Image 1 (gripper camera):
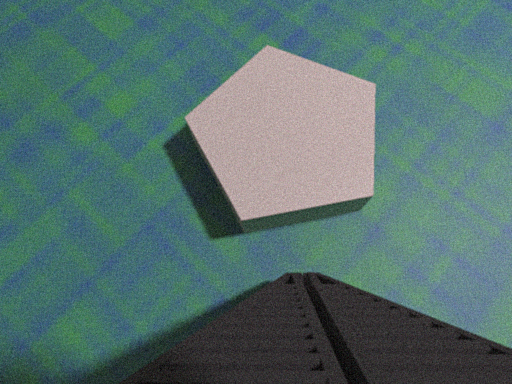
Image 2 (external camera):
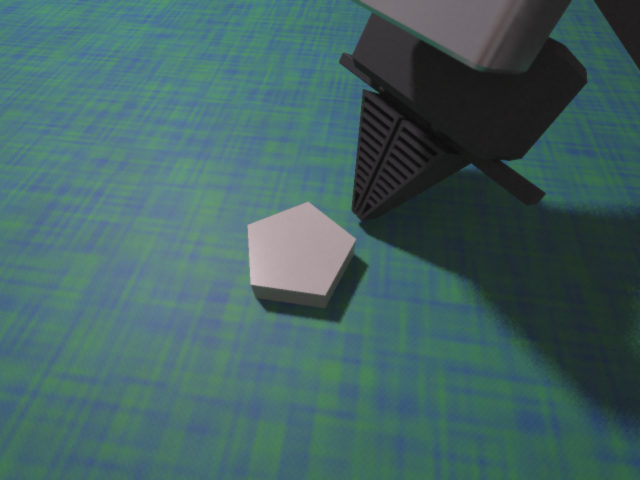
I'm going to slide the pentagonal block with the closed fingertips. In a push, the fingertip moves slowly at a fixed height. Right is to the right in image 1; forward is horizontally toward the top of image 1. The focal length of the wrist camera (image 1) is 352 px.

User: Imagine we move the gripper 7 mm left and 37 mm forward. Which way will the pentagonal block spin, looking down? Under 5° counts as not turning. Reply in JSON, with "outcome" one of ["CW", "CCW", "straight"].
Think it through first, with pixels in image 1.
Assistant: The push goes from (302, 298) to (273, 172).
In image 1, it goes mostly up.
The center of mass is at (286, 139).
The push's line passes left of the center of mass.
Pushing up, left of the center of mass, turns it clockwise.
Answer: {"outcome": "CW"}
